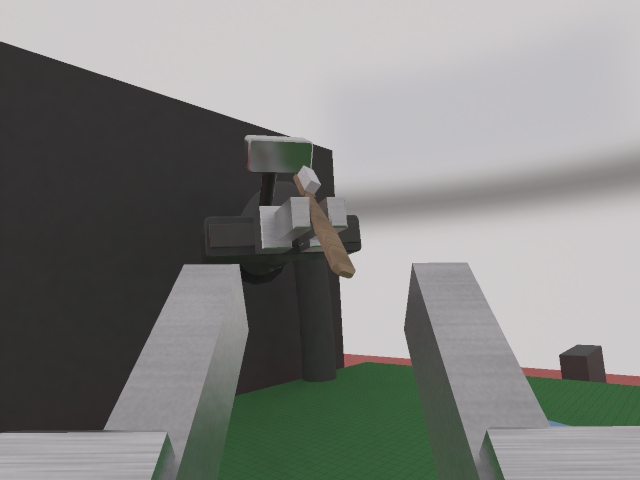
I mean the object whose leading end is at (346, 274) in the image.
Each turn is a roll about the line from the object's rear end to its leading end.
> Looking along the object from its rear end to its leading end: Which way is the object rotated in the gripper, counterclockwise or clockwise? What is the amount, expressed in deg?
counterclockwise, 24°
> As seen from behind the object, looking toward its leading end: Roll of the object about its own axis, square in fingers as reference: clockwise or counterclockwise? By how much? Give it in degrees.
counterclockwise, 24°
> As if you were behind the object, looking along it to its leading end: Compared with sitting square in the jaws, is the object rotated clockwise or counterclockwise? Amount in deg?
counterclockwise, 24°
